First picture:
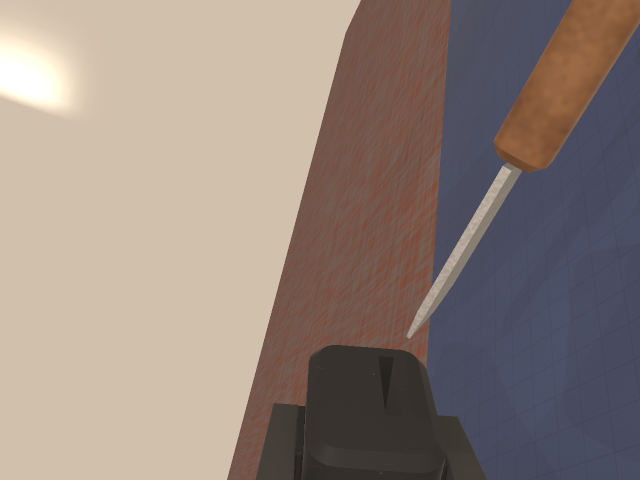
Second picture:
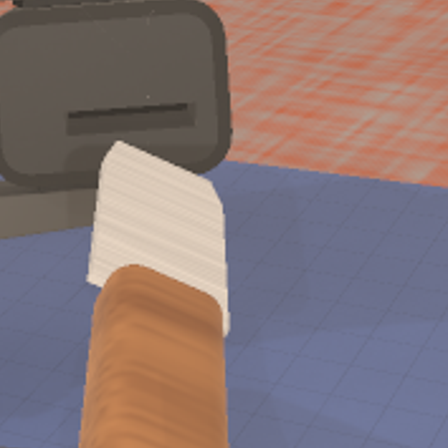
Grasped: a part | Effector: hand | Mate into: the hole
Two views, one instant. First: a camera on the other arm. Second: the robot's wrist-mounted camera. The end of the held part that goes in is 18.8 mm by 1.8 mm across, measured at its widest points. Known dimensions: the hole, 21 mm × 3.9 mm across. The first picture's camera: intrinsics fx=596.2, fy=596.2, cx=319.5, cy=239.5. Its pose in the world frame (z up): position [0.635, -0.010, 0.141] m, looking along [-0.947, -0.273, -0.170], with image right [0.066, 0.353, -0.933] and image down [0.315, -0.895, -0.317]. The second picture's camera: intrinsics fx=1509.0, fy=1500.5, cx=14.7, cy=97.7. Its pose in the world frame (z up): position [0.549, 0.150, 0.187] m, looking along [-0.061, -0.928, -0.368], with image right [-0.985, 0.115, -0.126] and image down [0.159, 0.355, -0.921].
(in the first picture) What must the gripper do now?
Tilt the part's tail end 17° left, pivoting on its tip. Twist it 30° counterclockwise, as seen from its tail end. Shift the part 4.4 mm left and 5.1 mm to the near side. Then push it straight in.
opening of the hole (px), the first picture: [390, 384]
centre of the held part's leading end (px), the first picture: [420, 323]
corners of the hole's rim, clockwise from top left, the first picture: [378, 355], [394, 357], [403, 416], [385, 415]
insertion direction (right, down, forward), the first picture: [-0.08, 0.90, 0.43]
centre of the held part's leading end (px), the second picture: [162, 162]
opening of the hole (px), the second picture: [130, 119]
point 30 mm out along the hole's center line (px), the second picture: [136, 143]
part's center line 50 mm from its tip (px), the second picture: [157, 336]
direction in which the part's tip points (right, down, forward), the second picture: [0.10, -0.38, 0.92]
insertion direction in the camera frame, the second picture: [0.05, -0.10, 0.99]
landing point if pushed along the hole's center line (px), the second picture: [158, 150]
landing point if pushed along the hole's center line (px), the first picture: [411, 374]
